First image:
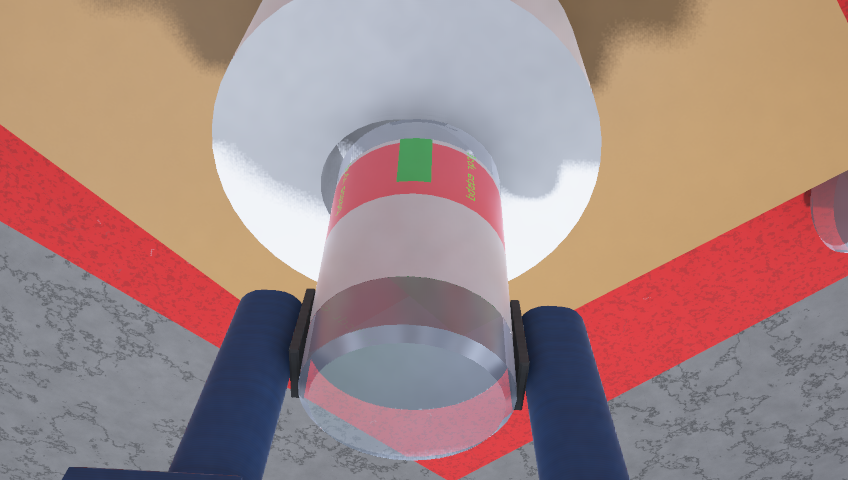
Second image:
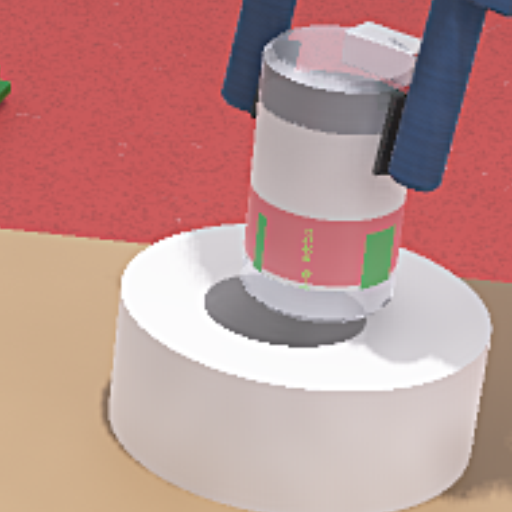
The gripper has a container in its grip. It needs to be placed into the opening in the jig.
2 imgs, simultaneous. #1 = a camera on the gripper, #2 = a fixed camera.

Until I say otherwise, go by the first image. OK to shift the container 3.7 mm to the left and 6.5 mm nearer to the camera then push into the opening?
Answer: No. That move goes the wrong way. Shift the container 3.7 mm to the left and 6.5 mm further from the camera. Then push it straight in.
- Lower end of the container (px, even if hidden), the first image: (418, 182)
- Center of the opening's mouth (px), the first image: (402, 191)
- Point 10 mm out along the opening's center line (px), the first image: (400, 216)
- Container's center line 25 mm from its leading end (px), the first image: (414, 255)
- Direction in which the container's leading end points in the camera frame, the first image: [0.03, -0.67, 0.74]
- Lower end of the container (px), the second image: (316, 290)
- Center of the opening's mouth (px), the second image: (285, 309)
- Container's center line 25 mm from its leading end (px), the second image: (327, 197)
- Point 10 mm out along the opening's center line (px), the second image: (290, 272)
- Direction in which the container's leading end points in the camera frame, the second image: [-0.11, 0.88, 0.47]
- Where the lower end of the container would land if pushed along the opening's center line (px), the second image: (314, 308)
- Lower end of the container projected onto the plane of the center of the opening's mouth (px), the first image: (419, 170)
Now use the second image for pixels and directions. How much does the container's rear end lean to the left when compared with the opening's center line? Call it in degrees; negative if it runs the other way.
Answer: 1.2
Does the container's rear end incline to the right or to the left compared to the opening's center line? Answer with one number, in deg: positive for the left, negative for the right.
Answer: 1.2
